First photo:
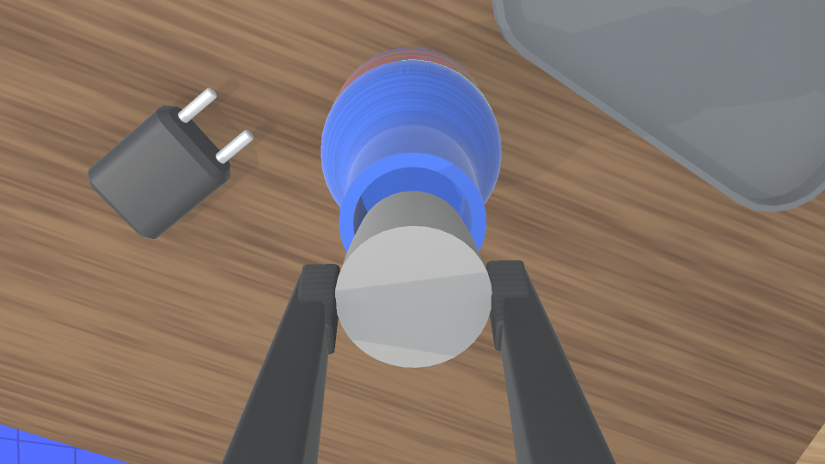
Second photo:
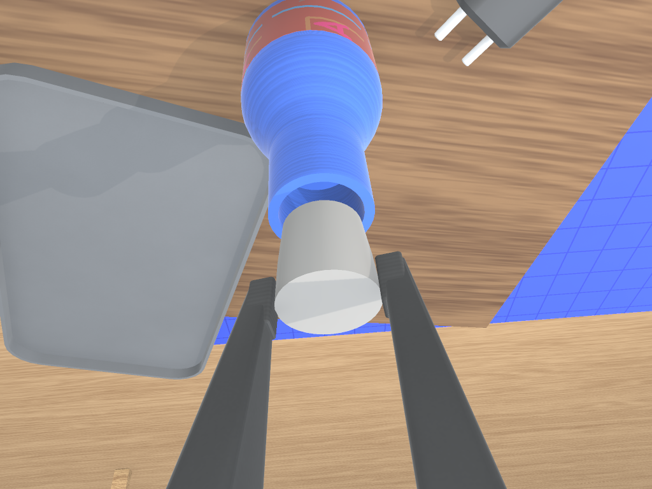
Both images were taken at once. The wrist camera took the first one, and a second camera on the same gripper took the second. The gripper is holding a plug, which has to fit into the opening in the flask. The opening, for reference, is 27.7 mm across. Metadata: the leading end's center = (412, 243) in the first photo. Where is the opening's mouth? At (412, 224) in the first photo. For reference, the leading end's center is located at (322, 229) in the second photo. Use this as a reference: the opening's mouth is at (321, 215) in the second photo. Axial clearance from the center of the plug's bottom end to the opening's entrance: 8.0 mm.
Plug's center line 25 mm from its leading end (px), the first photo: (413, 292)
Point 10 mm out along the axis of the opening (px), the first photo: (413, 240)
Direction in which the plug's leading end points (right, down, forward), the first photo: [-0.01, -0.35, 0.93]
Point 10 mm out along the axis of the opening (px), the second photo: (323, 237)
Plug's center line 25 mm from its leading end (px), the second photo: (328, 295)
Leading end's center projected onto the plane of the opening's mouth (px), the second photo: (321, 211)
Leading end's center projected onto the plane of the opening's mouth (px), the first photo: (412, 230)
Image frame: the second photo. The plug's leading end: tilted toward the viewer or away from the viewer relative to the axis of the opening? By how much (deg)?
0°
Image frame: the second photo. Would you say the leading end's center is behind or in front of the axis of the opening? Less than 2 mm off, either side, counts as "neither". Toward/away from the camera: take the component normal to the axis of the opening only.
neither
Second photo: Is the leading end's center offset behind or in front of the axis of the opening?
In front
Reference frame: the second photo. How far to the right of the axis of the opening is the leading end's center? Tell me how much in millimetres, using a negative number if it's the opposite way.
-0.1
